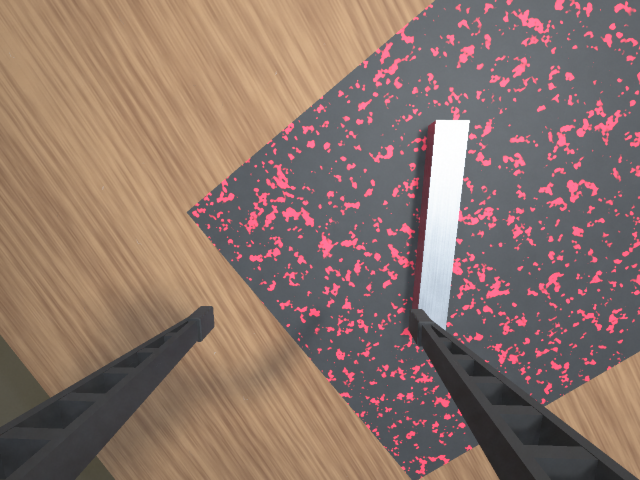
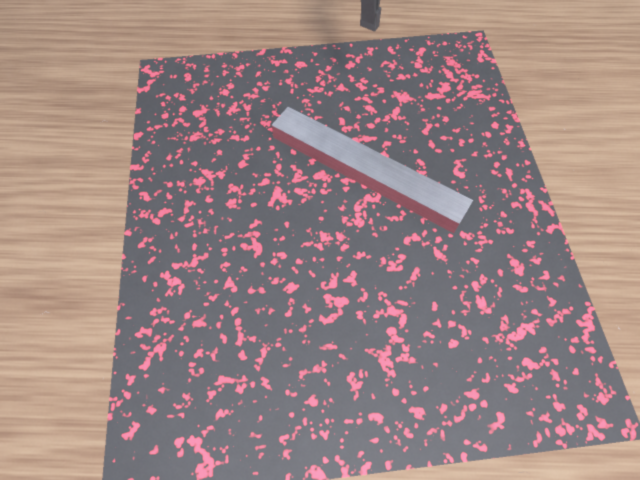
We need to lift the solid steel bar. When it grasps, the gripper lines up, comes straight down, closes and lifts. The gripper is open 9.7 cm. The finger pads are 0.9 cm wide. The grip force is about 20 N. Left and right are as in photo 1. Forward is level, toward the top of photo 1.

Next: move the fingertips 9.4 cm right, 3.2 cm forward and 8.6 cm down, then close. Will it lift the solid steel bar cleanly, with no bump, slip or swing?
Yes.
